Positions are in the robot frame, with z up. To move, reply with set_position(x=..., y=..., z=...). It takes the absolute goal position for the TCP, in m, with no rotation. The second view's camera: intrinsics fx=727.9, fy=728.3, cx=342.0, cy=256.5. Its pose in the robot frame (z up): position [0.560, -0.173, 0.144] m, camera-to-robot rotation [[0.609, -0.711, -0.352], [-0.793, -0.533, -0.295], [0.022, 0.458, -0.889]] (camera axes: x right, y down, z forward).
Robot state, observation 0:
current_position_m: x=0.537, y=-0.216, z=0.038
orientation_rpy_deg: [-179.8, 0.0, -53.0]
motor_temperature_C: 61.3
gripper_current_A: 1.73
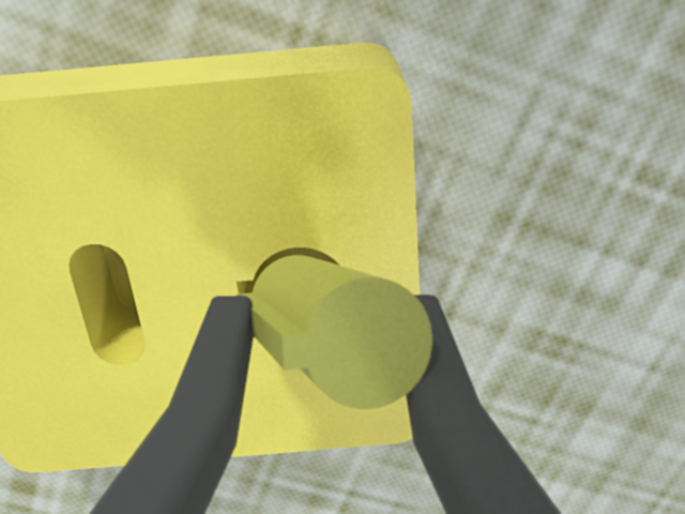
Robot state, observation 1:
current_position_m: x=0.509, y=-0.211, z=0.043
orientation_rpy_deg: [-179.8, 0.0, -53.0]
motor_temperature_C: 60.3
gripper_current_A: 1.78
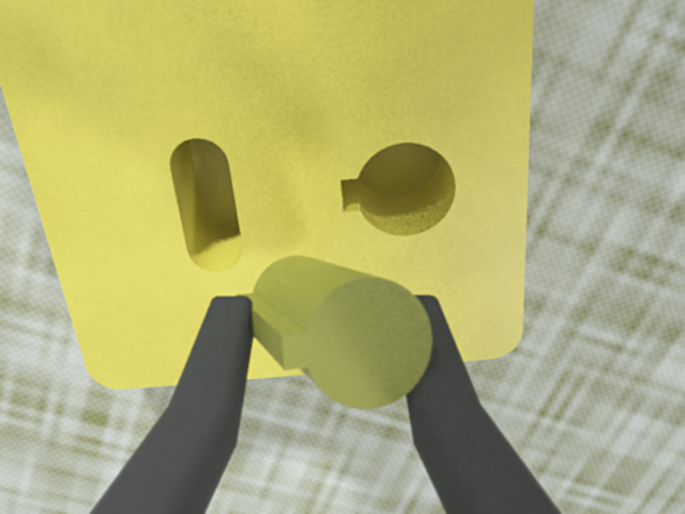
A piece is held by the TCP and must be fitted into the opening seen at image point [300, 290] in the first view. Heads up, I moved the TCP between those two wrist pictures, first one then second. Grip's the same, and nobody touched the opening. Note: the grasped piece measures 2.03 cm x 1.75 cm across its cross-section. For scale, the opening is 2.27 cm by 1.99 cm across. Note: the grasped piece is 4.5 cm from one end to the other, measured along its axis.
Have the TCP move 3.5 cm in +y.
set_position(x=0.509, y=-0.176, z=0.043)

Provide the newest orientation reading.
[-179.8, 0.0, -53.0]

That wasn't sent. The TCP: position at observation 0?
x=0.537, y=-0.216, z=0.038
